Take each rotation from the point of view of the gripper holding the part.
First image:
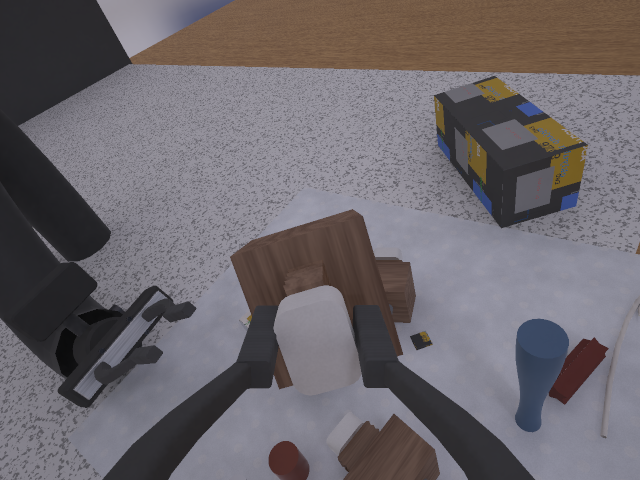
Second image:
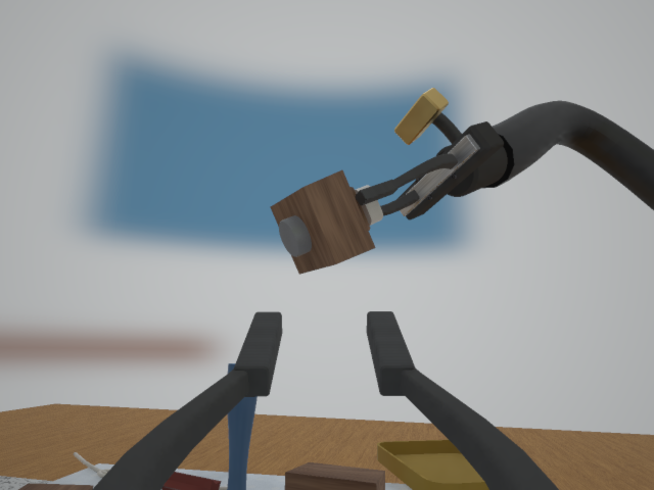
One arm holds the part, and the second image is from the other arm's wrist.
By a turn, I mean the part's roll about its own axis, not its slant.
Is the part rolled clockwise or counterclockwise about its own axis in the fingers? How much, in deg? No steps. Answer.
17° counterclockwise
